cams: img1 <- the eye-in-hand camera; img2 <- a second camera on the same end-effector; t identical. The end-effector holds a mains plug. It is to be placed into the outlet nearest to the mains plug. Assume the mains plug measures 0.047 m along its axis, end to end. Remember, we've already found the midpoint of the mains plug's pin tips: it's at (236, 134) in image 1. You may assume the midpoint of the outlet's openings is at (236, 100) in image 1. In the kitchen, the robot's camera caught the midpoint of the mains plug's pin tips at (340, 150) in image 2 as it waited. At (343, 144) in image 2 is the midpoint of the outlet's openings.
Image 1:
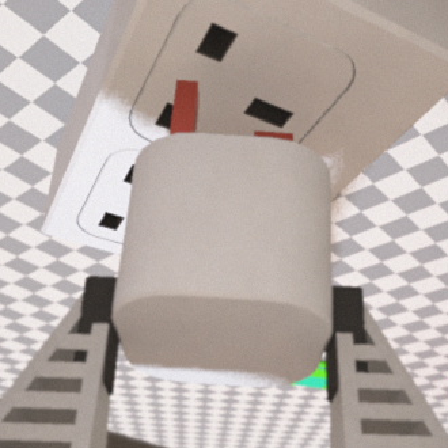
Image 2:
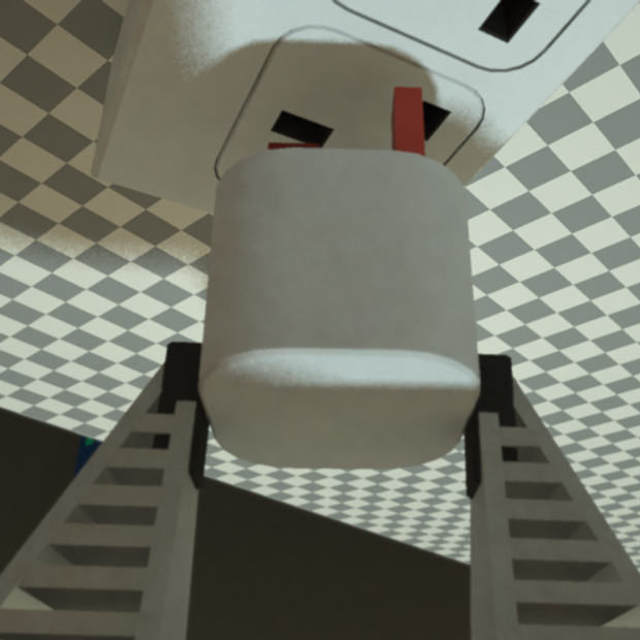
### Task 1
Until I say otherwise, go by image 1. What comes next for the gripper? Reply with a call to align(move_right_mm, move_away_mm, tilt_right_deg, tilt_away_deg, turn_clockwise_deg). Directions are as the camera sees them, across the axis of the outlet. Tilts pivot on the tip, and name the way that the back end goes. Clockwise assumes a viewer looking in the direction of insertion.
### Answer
align(-0.4, -4.2, 1, 0, 24)
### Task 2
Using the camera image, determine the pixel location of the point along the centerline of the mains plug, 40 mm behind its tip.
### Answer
(224, 309)
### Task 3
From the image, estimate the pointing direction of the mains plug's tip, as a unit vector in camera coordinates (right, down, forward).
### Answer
[0.05, -0.90, 0.43]
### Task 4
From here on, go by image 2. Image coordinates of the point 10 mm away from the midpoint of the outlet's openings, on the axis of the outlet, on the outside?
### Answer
(342, 192)
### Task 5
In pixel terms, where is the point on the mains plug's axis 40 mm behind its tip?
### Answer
(339, 372)
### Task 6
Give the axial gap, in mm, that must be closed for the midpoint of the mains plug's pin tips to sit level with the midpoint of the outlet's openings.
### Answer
5.1 mm
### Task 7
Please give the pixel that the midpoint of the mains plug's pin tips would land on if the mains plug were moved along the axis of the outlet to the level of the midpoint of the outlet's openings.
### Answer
(341, 126)
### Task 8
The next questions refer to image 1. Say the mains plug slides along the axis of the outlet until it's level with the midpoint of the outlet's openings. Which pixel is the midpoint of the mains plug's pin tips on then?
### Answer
(237, 115)
